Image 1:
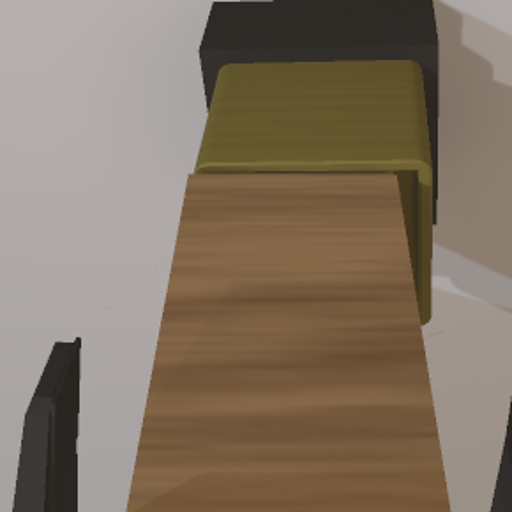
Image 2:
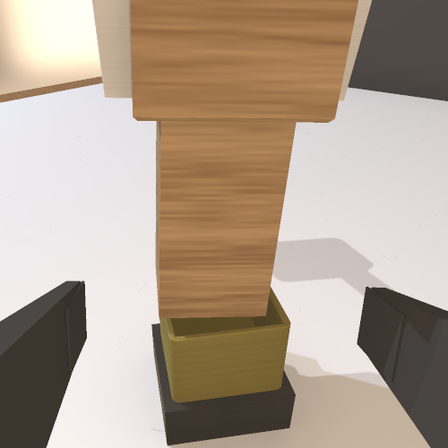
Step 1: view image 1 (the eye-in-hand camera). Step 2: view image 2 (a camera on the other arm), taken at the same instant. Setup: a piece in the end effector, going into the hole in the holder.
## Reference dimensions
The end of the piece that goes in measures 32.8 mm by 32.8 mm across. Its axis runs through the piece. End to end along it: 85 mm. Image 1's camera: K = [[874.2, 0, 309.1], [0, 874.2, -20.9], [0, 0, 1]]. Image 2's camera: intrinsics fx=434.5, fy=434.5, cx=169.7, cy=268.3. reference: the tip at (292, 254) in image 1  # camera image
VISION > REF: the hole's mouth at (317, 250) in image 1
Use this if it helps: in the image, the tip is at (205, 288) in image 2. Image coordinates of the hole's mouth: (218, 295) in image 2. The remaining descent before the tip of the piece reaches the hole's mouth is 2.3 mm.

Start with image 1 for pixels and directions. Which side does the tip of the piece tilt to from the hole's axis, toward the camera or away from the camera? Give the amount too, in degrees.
Away, 4 degrees
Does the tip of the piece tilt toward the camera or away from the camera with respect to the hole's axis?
Away
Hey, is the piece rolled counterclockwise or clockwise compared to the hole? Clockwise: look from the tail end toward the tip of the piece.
Clockwise
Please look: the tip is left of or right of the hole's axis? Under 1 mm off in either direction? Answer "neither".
Left
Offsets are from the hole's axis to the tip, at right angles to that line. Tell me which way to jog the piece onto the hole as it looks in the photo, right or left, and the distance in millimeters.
Right, 4.2 millimeters
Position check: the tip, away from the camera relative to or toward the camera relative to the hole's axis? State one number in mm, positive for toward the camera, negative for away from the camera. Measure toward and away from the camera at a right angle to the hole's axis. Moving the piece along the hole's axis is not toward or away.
+1.1
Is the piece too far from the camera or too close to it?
Too close to the camera, by 1.1 mm.
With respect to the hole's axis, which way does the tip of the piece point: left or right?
Left
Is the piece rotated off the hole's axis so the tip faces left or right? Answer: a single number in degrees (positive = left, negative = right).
+3
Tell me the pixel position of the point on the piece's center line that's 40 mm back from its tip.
(289, 482)
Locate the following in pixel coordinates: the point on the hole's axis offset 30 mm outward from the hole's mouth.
(307, 414)
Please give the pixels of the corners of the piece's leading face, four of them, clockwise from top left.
(188, 173), (396, 174), (386, 327), (197, 327)
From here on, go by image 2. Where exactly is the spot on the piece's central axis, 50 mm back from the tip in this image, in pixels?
(216, 137)
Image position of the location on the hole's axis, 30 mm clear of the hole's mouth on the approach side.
(220, 216)
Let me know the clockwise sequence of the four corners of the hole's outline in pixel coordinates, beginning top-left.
(162, 273), (252, 263), (284, 322), (176, 335)
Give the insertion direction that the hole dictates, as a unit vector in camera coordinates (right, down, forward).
[0.04, 0.83, 0.55]
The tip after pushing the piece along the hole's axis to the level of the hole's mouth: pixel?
(205, 294)
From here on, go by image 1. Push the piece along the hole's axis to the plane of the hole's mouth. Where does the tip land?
(293, 244)
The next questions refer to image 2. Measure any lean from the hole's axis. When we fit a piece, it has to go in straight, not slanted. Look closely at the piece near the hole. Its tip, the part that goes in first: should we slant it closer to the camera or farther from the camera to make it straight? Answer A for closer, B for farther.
B
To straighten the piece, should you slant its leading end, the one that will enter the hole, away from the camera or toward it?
away
